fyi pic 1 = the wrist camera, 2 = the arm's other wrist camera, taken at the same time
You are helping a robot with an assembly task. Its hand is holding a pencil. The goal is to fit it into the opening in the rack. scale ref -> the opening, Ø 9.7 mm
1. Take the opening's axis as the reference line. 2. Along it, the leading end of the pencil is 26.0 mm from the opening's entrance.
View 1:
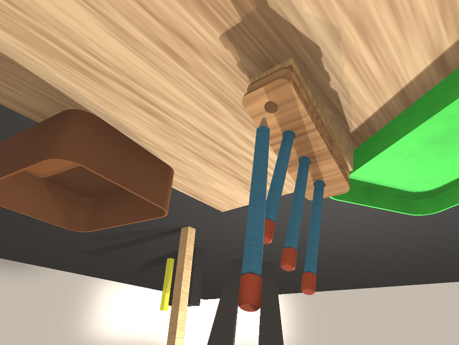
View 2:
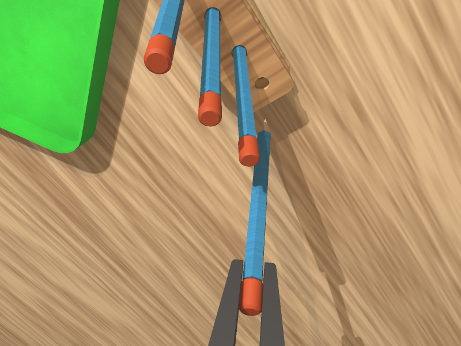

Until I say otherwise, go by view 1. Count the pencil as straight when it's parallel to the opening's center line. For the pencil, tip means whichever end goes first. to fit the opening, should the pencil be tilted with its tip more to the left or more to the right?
right
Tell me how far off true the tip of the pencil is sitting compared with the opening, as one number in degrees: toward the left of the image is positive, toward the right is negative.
8.6°
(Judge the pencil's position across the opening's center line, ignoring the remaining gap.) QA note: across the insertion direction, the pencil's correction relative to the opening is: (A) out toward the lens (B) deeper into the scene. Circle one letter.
B
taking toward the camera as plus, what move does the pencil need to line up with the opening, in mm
-9.6 mm
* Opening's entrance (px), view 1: (271, 107)
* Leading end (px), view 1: (264, 115)
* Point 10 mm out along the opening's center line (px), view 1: (268, 115)
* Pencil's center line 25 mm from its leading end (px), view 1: (262, 141)
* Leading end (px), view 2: (265, 120)
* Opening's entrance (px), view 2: (261, 83)
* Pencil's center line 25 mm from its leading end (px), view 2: (263, 145)
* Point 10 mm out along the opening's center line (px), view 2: (263, 92)
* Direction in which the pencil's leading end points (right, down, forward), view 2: [0.12, -0.71, 0.70]
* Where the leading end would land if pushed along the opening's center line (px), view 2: (261, 96)
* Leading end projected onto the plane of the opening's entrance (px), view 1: (271, 94)
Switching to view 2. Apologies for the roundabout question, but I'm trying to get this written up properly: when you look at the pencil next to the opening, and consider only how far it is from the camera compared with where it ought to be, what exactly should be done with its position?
Move it closer to the camera
